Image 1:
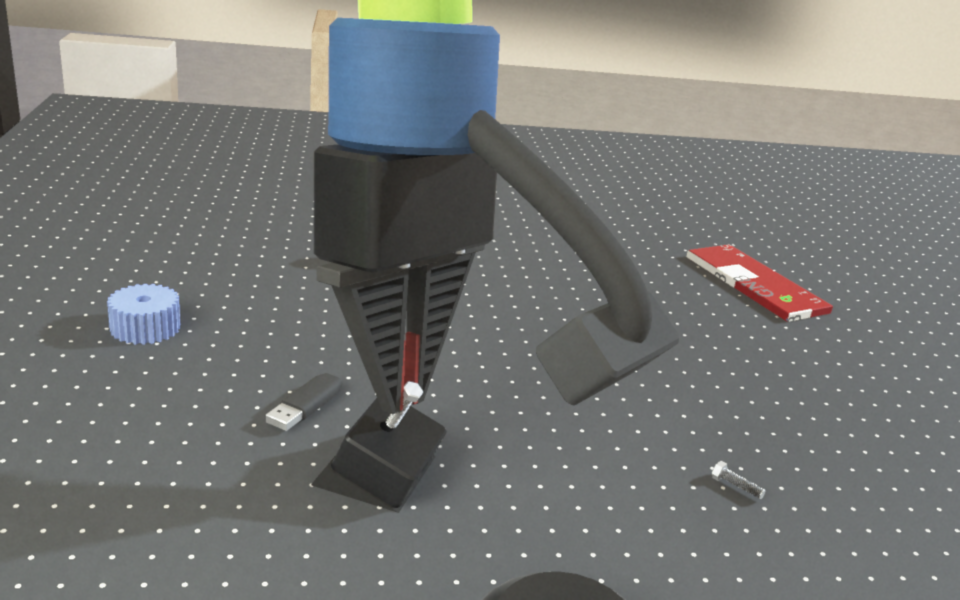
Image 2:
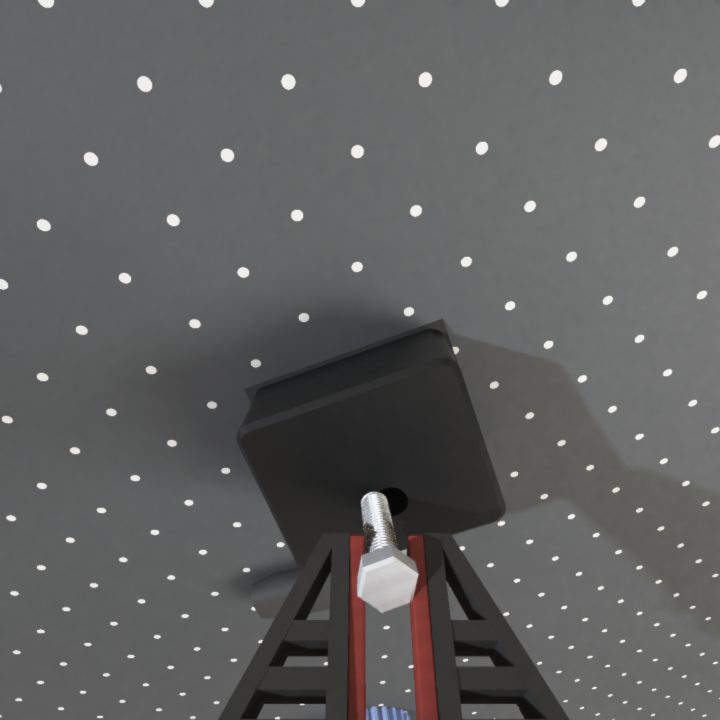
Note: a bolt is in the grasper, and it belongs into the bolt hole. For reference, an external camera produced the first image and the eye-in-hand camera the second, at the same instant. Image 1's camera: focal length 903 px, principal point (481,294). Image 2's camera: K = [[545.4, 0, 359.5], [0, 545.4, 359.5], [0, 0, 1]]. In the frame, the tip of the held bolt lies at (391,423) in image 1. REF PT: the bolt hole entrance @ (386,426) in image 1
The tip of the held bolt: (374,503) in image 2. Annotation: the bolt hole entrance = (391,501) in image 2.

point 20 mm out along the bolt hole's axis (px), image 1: (403,393)
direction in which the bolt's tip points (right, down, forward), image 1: [-0.44, 0.68, 0.58]
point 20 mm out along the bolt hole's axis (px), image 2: (398,579)
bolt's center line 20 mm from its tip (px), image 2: (385,570)
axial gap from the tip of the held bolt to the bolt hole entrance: 0 mm
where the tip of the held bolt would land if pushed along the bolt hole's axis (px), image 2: (374,502)
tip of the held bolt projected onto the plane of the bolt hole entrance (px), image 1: (391,424)
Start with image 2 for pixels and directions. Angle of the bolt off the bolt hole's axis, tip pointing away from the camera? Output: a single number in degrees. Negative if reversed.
6
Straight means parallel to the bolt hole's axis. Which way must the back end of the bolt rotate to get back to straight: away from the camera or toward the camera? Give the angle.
Away from the camera, 6°
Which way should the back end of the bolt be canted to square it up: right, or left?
It should be canted left.
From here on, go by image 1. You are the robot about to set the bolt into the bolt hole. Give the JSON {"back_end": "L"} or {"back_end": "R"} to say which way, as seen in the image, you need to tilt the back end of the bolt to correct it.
{"back_end": "L"}
